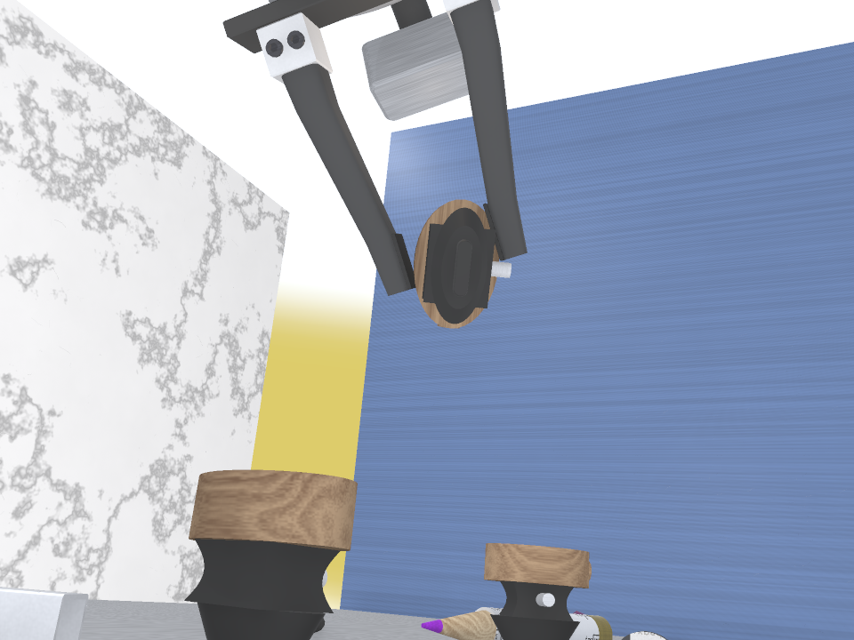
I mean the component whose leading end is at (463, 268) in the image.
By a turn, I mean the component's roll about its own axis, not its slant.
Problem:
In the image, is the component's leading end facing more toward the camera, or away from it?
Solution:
toward
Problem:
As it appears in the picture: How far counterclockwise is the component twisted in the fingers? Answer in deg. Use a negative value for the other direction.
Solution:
-24
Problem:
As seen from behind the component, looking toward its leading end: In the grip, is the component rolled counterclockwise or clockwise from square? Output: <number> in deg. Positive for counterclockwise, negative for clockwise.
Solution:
+24
